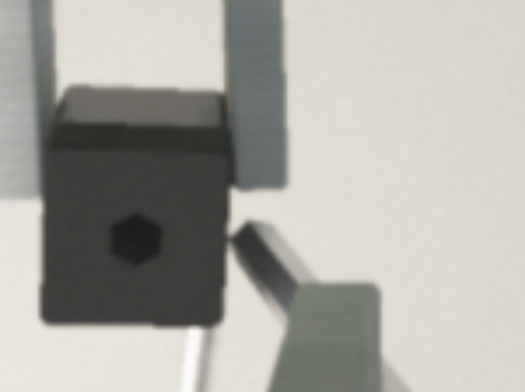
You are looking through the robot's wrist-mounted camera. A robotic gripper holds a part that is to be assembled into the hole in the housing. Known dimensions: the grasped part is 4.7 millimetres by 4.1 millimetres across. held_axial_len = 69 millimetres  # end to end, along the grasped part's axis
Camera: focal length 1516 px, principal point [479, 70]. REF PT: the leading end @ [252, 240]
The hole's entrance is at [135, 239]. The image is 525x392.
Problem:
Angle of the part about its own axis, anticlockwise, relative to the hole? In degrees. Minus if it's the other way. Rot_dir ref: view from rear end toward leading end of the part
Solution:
17
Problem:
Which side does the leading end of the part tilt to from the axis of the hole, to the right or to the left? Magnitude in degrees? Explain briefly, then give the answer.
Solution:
Leading end at [252, 240]
10 mm back along its center line: [281, 278]
If it were straight, that would be at [257, 281]
The difference has a component of 24.5 px to the right
At about 11.85 px/mm, that's 24.5 / 11.85 = 2.1 mm
Its rear end leans asin(2.1 / 10) = 12° that way, so its leading end points to the left
Answer: Left, 12°
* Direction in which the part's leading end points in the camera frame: [-0.38, -0.22, 0.90]
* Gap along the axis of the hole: 4.9 mm
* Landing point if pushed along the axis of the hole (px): [250, 223]
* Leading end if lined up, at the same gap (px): [134, 258]
